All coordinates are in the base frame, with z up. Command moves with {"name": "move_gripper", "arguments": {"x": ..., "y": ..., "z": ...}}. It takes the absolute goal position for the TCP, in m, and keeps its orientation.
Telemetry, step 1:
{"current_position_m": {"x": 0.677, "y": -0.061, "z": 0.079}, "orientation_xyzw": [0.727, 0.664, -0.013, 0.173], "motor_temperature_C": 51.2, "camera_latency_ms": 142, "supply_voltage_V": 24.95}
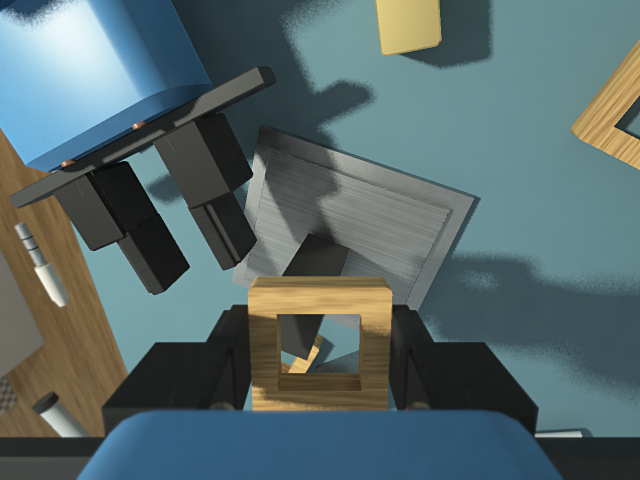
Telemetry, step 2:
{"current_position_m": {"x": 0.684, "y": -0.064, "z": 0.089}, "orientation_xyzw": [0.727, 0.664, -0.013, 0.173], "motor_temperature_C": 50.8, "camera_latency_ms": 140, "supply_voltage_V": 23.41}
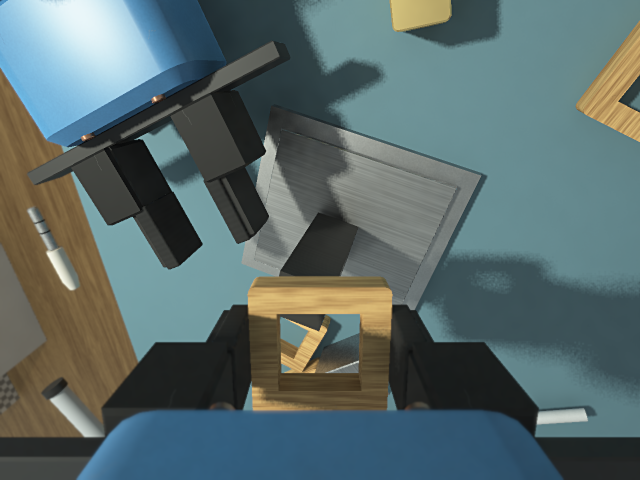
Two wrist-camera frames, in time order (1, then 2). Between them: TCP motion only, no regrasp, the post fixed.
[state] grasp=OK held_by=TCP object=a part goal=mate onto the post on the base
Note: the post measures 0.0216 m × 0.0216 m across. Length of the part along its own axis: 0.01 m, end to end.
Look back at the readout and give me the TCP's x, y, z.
{"x": 0.684, "y": -0.064, "z": 0.089}

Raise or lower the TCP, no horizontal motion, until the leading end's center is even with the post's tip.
{"name": "move_gripper", "arguments": {"x": 0.684, "y": -0.064, "z": 0.068}}
